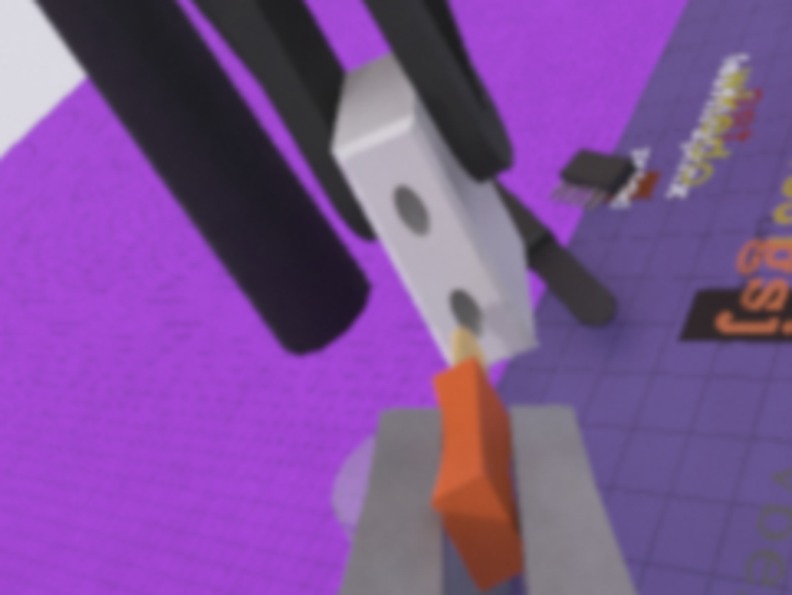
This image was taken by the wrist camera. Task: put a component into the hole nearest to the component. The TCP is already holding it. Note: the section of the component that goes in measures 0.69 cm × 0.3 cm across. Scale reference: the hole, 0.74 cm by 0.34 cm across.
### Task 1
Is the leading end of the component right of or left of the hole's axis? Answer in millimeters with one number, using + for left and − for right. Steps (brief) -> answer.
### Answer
Tip at [469, 342], hole at [467, 314]
Gap along the axis ≈ 5.1 mm
Pushed straight in, it lands at [468, 314]
Its miss has a component of 0.5 px right
Scale that way ≈ 8.2 px/mm
Offset = 0.5 / 8.2 = 0.1 mm
=> -0.1
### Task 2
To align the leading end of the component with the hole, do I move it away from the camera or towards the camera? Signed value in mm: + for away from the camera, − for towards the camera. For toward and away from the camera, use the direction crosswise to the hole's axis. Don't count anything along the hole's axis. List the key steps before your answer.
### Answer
Tip at [469, 342], hole at [467, 314]
Gap along the axis ≈ 5.1 mm
Pushed straight in, it lands at [468, 314]
Its miss has a component of 0.7 px away from the camera
Scale that way ≈ 7.35 px/mm
Offset = 0.7 / 7.35 = 0.1 mm
=> -0.1
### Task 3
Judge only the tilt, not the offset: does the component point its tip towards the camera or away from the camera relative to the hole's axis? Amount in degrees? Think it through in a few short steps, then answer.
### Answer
If it were straight, the component would be seen about 36° from end-on
It's seen about 26° from end-on
Its back end leans 36 - 26 = 10° towards the camera, so its tip points away from the camera
=> 10° away
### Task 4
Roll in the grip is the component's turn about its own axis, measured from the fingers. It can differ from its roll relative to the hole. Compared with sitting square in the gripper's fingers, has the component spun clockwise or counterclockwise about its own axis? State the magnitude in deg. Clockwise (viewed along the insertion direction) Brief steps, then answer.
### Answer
Across its tip, its midline runs from [463, 345] to [475, 338]
Square in the fingers, that would run from [462, 342] to [476, 341]
So it's rolled about 26° counterclockwise
=> 26° counterclockwise
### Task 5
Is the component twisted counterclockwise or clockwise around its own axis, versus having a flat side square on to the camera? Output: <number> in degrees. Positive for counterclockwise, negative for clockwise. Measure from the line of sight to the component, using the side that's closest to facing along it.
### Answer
25
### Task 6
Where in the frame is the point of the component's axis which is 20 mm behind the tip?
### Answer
[476, 440]
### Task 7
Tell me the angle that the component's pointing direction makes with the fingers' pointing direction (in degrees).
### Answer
6
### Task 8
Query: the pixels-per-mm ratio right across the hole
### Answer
8.2
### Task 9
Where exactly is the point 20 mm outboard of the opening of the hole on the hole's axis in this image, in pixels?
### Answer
[473, 434]
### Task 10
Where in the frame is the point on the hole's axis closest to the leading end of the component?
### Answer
[469, 341]
